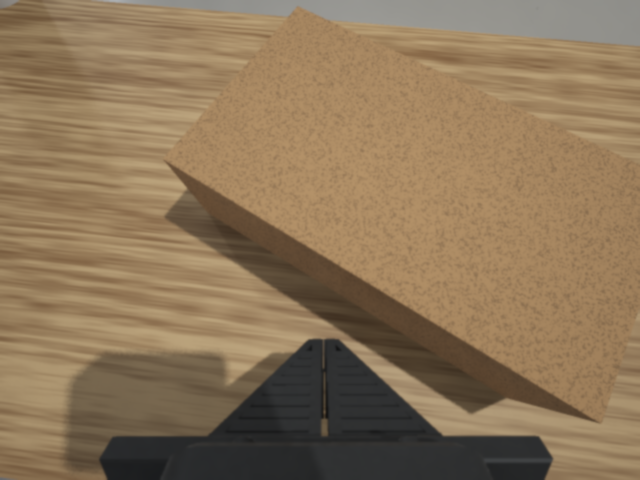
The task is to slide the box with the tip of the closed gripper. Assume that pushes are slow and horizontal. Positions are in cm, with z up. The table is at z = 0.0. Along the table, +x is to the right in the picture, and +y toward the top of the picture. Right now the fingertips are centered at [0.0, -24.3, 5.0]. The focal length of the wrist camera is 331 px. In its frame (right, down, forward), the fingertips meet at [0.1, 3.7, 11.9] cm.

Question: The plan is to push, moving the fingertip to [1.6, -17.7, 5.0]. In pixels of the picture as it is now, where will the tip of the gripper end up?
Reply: [362, 178]

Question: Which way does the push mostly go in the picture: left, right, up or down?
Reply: up

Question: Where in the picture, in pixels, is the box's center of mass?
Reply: [401, 200]

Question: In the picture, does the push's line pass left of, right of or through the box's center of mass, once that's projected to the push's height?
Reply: Left of it

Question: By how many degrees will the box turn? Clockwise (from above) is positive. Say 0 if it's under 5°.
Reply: 15

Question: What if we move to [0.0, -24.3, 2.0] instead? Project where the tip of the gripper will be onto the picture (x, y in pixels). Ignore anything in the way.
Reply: [323, 344]

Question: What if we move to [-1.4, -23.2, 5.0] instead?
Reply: [286, 311]

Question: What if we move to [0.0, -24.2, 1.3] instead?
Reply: [322, 341]
